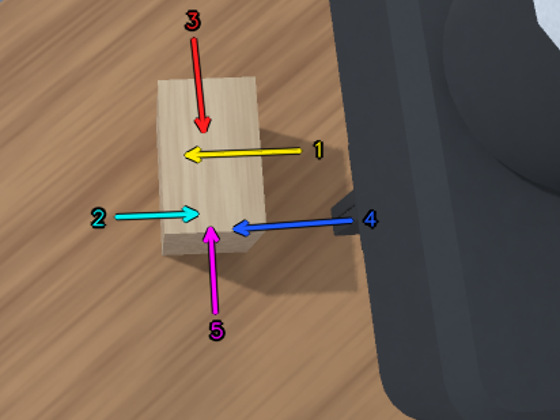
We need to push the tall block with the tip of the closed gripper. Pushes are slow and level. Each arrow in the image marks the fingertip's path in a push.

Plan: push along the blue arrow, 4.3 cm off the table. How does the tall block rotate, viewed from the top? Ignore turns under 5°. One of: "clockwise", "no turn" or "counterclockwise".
clockwise

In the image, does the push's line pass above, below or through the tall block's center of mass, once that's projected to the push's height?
Below it

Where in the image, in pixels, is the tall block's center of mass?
(205, 172)

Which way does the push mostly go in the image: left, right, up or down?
left

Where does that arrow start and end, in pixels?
From (350, 220) to (235, 228)
